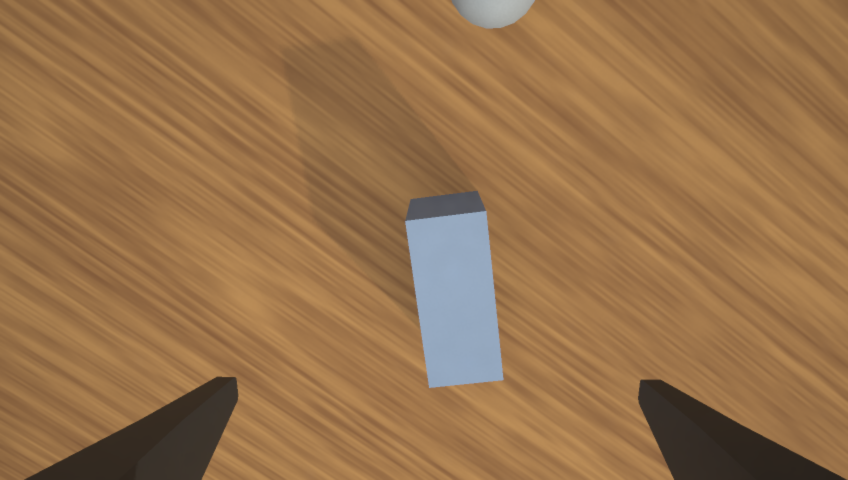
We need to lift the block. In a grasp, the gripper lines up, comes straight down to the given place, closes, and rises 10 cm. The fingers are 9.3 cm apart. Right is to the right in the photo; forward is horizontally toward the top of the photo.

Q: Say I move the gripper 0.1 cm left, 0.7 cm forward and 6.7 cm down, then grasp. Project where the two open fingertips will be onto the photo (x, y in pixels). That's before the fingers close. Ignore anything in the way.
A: (301, 268) and (567, 268)

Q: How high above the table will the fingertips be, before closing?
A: 1.9 cm

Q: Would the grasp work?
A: Yes

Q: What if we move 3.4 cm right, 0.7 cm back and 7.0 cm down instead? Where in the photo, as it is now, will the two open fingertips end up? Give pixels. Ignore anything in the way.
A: (401, 302) and (659, 303)

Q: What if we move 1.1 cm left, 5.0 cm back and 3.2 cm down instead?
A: (256, 473) and (550, 476)

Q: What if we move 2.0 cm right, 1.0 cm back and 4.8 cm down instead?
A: (353, 335) and (641, 337)

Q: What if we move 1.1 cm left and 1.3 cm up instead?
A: (165, 418) and (610, 422)

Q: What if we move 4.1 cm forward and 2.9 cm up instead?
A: (143, 253) and (734, 254)

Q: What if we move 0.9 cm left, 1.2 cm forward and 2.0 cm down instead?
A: (228, 306) and (581, 307)

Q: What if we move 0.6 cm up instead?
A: (227, 401) and (649, 404)
